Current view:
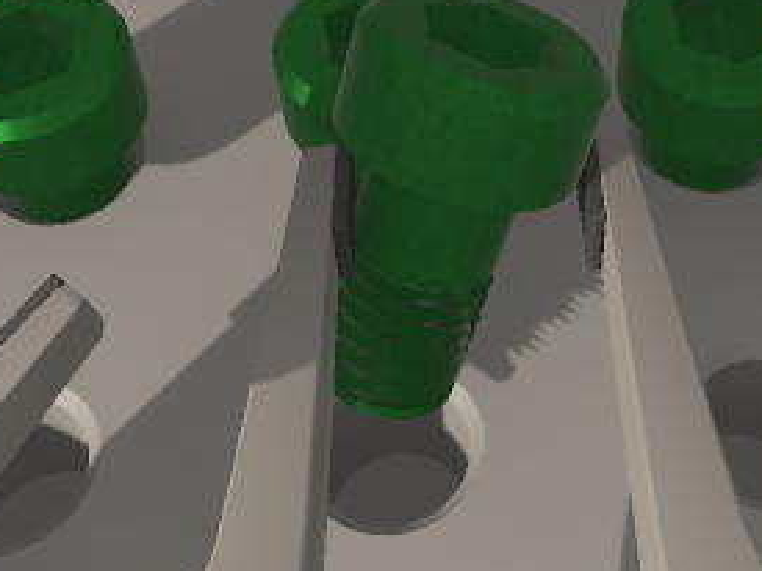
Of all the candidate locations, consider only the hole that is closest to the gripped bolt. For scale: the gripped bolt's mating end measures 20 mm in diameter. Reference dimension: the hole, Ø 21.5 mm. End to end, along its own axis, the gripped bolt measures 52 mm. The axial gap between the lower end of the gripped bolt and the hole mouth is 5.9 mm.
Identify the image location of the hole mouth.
(390, 443)
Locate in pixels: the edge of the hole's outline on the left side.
(310, 456)
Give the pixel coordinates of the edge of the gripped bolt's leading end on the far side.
(370, 328)
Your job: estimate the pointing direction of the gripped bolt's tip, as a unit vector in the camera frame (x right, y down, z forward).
[-0.28, 0.85, 0.44]
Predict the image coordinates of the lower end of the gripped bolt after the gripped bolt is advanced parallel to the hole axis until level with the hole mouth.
(386, 392)
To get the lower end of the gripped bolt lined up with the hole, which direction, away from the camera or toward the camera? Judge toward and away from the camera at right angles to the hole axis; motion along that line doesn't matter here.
Toward
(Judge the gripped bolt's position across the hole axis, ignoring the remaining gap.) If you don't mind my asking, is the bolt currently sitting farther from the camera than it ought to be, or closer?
farther
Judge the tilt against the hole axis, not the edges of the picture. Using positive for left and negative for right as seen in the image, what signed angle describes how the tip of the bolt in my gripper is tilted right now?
20°
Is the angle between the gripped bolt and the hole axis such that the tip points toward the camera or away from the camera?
Toward
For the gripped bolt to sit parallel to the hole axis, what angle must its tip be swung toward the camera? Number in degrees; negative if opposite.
-19
